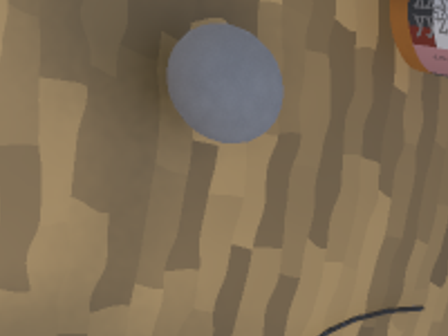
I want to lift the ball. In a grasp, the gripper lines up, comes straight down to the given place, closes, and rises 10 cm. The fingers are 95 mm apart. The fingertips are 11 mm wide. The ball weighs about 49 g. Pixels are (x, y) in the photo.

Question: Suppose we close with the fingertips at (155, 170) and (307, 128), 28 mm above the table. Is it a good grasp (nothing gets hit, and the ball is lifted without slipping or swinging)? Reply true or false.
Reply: false
